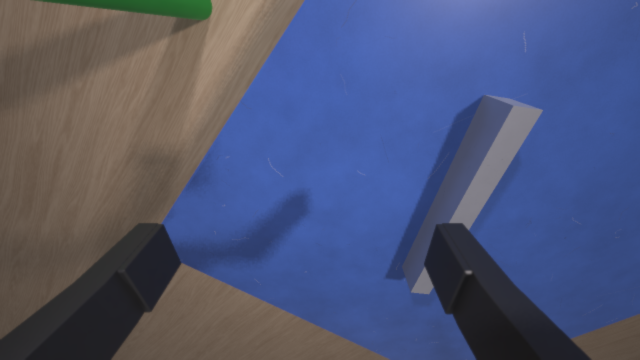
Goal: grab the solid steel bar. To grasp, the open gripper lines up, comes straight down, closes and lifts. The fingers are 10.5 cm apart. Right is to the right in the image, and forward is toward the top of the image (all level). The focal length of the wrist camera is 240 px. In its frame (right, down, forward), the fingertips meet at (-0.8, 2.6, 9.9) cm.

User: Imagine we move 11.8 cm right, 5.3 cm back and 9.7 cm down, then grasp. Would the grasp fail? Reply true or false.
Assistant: false
